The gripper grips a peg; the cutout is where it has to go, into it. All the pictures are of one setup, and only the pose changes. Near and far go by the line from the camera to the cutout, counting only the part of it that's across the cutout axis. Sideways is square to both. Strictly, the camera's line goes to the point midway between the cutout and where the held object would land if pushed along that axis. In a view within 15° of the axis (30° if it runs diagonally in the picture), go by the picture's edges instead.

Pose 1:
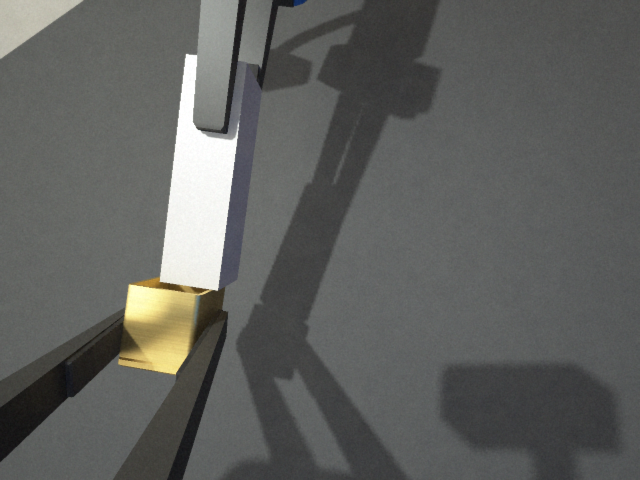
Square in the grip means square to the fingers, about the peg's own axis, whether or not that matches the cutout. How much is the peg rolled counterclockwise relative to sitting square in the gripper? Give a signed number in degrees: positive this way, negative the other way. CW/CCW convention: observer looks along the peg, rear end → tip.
0
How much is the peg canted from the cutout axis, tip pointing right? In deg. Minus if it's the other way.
1
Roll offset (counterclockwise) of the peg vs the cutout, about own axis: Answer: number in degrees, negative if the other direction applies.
0
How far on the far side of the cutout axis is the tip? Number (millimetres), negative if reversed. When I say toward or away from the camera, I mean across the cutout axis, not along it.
6.0
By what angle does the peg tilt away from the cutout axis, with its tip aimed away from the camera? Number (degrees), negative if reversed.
2
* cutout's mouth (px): (182, 283)

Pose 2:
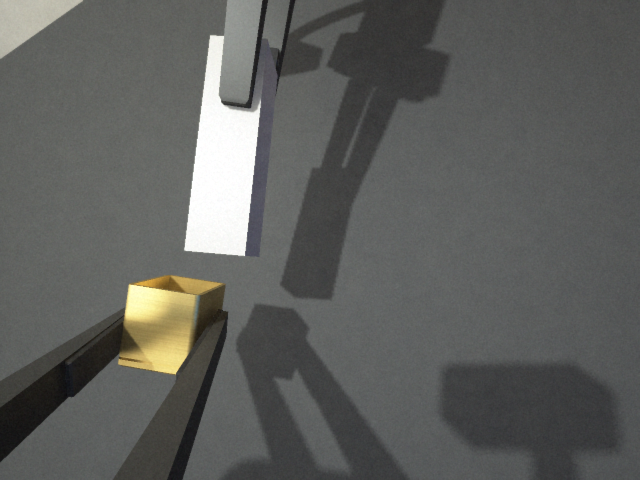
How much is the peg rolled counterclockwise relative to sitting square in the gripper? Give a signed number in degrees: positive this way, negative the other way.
0
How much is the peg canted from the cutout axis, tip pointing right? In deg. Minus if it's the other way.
2
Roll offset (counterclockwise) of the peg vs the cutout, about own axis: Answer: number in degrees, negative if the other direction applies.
0
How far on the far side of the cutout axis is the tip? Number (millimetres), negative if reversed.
0.8
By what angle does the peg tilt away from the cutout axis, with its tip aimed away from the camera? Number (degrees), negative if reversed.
-6
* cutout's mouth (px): (182, 283)

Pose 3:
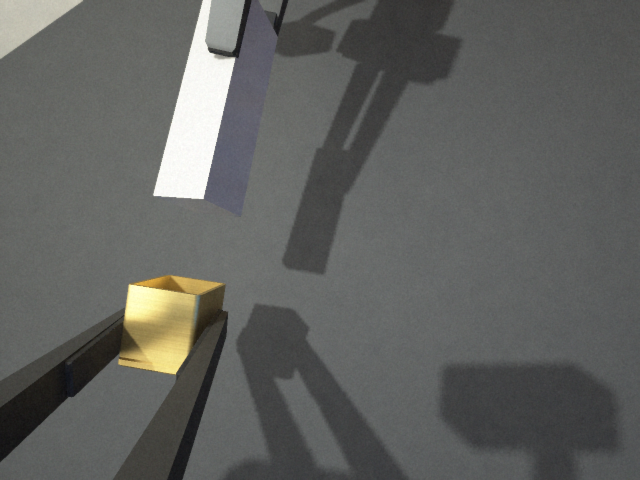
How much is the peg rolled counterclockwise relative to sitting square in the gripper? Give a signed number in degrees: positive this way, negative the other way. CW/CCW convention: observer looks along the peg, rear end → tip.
-18
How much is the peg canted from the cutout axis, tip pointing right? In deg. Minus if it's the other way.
-4
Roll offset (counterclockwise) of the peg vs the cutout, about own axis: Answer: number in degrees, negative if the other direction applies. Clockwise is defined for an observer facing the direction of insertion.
-18
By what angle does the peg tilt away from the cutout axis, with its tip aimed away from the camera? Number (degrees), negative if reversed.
-9
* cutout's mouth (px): (182, 283)

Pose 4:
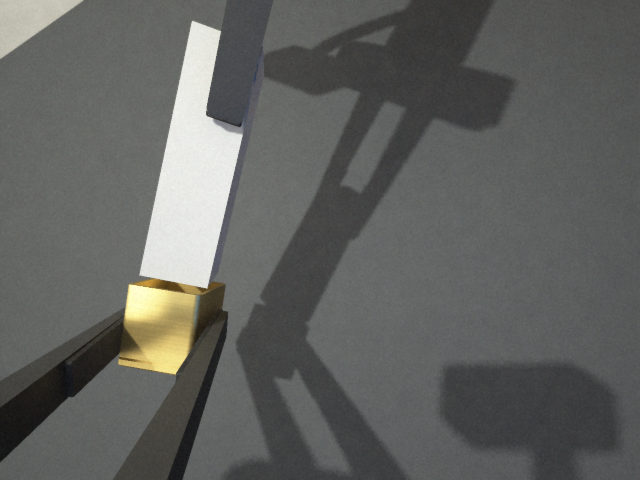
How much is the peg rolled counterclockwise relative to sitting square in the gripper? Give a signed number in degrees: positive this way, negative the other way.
-10
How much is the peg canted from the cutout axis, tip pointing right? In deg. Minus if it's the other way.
-4
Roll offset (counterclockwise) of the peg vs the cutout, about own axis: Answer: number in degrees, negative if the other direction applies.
13
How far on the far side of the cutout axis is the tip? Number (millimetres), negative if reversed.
0.2
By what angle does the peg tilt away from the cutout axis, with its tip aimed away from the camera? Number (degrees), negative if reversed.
7
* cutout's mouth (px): (182, 283)

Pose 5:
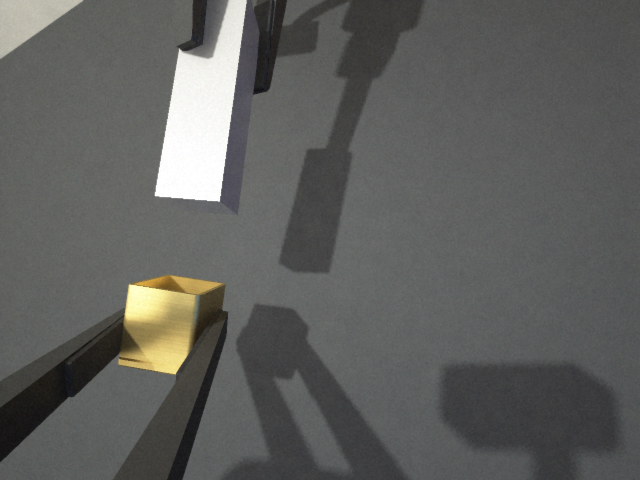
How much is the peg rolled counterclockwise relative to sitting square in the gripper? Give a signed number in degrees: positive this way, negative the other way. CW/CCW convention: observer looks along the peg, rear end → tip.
32
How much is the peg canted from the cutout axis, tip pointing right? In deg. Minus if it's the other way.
0
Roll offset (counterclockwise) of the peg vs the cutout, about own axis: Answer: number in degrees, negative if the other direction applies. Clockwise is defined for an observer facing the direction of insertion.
1
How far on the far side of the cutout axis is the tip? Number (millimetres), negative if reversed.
-1.1
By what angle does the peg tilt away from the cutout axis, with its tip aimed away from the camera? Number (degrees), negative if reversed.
-9
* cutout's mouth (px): (182, 283)

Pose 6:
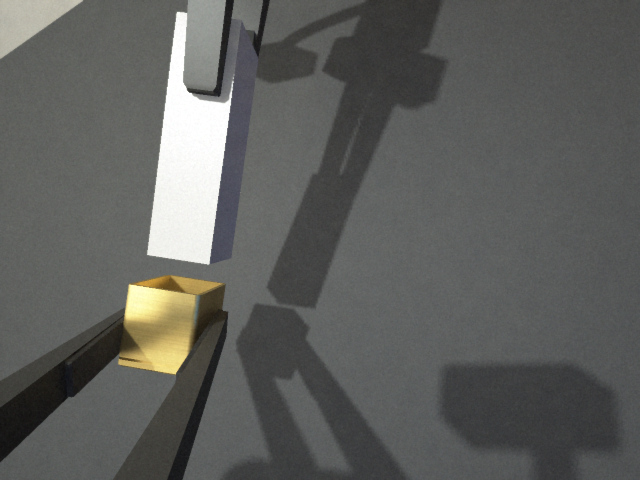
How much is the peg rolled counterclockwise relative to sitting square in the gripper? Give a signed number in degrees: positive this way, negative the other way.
0
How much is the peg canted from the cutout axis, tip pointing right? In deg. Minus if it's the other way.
1
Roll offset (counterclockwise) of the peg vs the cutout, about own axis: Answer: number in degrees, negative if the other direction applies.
0
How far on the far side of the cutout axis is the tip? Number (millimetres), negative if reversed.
0.6
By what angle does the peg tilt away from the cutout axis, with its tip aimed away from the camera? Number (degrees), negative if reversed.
1
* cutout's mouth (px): (182, 283)
